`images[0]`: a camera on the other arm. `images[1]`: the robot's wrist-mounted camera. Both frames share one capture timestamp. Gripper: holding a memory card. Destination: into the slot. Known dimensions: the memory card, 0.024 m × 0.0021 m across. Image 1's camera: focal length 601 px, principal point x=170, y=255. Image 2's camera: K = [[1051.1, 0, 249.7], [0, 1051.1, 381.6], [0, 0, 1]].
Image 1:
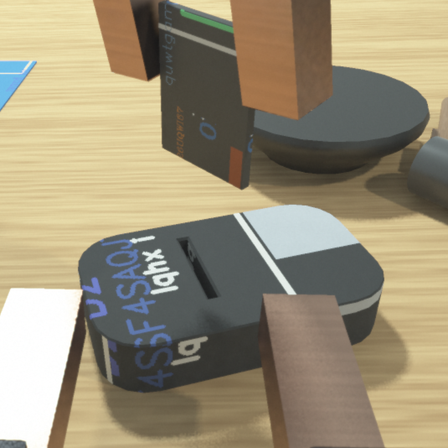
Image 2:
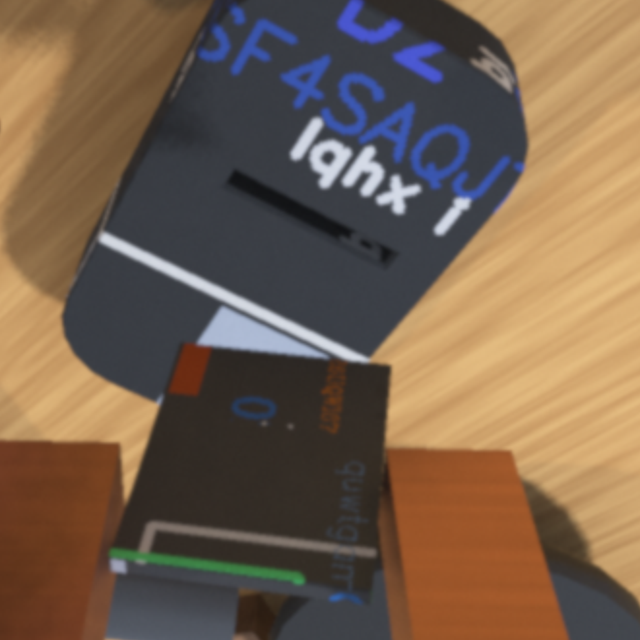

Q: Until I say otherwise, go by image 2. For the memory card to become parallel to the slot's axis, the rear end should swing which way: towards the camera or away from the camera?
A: away
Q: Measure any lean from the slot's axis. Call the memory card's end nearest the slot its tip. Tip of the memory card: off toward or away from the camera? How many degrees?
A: Away, 1.9°
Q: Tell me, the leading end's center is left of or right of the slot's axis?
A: left
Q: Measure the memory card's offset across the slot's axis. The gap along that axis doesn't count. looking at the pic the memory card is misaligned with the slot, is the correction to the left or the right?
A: to the right
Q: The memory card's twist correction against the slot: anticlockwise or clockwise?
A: The twist correction is clockwise.
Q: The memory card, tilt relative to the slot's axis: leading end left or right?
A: right
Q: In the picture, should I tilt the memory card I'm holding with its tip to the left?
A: Yes
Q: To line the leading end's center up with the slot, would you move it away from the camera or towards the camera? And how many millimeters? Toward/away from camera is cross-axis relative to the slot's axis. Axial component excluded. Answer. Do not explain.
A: 1 mm towards
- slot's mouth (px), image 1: x=197, y=265
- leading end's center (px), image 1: x=203, y=166
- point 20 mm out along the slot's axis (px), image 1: x=197, y=194
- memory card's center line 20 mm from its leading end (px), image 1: x=205, y=78
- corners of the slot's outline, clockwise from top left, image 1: x=178, y=239, x=187, y=237, x=218, y=295, x=208, y=297
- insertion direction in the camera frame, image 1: [0.03, 0.80, 0.59]
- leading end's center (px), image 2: x=285, y=359
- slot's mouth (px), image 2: x=311, y=220
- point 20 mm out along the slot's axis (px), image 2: x=301, y=315
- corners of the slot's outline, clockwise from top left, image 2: x=233, y=171, x=394, y=253, x=384, y=266, x=225, y=185
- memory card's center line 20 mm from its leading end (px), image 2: x=258, y=486
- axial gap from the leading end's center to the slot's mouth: 27 mm
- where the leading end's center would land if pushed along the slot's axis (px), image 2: x=300, y=222
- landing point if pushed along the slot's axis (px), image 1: x=202, y=267
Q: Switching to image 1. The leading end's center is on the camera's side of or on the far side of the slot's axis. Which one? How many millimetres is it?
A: 1 mm to the camera's side
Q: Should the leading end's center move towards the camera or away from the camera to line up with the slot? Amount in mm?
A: 1 mm away
